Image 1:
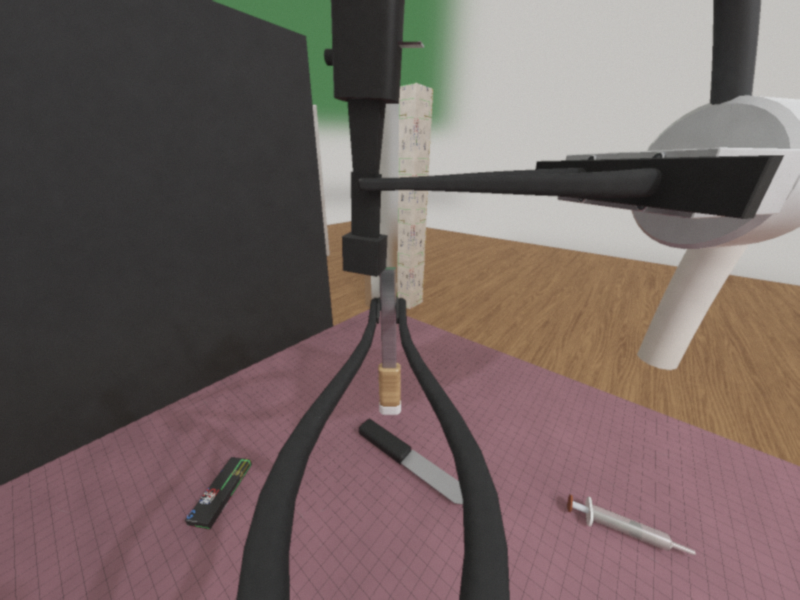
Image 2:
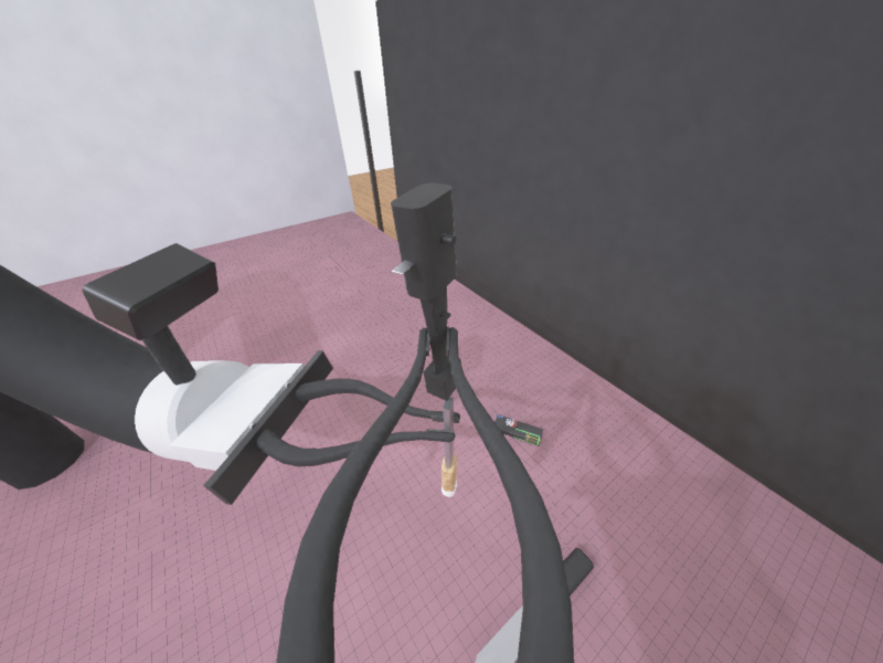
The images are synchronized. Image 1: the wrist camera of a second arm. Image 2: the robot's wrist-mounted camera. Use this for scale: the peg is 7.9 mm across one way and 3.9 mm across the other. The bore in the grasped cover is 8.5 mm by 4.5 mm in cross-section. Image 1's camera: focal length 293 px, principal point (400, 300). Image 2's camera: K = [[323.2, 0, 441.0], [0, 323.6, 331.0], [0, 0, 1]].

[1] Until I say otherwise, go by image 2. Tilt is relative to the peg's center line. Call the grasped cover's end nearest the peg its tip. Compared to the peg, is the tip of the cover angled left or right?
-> Right.

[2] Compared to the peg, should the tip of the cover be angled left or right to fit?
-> Left.

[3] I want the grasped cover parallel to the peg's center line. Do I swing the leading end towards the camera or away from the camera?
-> towards

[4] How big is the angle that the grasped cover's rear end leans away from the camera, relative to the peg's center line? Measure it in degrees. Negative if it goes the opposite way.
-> -2.9

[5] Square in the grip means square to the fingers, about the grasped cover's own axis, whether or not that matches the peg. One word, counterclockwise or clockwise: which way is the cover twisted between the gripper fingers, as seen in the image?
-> clockwise

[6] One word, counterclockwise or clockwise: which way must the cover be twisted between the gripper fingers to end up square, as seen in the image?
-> counterclockwise
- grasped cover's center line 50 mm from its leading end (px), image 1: (366, 143)
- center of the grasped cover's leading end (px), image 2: (444, 385)

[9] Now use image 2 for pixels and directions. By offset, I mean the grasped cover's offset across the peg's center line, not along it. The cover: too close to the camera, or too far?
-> Too far

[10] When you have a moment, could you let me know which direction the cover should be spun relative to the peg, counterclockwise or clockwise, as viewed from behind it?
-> Counterclockwise
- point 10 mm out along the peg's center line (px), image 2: (448, 389)
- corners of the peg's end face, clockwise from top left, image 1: (379, 266), (396, 266), (396, 269), (378, 269)
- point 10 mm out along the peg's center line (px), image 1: (387, 246)
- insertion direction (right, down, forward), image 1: [0.00, 0.91, 0.42]
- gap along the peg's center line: 0.9 mm
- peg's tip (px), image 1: (387, 268)
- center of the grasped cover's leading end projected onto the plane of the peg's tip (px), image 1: (365, 271)
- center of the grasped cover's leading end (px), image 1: (364, 269)
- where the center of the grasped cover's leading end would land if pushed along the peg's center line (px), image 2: (444, 386)
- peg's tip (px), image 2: (448, 403)
